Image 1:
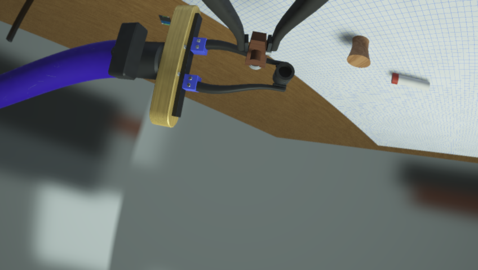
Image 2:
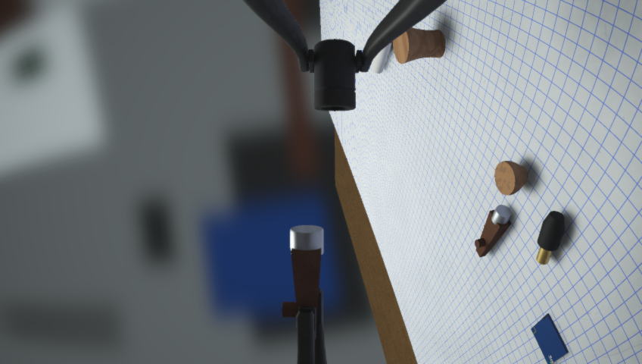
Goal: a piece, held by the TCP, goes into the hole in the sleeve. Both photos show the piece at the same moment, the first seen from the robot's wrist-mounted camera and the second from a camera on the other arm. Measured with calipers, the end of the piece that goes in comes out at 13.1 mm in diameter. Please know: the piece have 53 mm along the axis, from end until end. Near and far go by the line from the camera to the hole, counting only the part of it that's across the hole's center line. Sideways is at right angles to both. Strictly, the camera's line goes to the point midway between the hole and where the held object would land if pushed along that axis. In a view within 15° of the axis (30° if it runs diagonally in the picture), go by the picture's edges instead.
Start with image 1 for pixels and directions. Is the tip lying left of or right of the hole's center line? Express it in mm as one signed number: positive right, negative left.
-27.8
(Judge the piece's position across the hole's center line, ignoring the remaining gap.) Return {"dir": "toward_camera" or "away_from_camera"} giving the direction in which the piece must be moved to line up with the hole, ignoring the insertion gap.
{"dir": "away_from_camera"}
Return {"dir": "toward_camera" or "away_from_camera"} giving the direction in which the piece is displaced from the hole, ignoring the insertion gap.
{"dir": "toward_camera"}
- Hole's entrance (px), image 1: [285, 71]
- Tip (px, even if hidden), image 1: [255, 62]
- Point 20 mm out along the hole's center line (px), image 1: [288, 65]
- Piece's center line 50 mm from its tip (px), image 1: [258, 38]
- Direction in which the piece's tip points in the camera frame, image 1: [0.03, -0.01, 1.00]
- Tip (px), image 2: [306, 228]
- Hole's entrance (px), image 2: [334, 108]
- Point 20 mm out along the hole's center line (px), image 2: [334, 150]
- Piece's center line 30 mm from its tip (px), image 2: [307, 297]
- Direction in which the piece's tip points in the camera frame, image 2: [0.00, -1.00, -0.09]
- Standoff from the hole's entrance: 50.7 mm
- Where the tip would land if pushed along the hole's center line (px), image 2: [306, 97]
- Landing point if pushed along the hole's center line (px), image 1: [253, 76]
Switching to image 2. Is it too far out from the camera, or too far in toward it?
Too far in toward the camera, 30.8 mm.
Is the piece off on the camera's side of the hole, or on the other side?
the camera's side
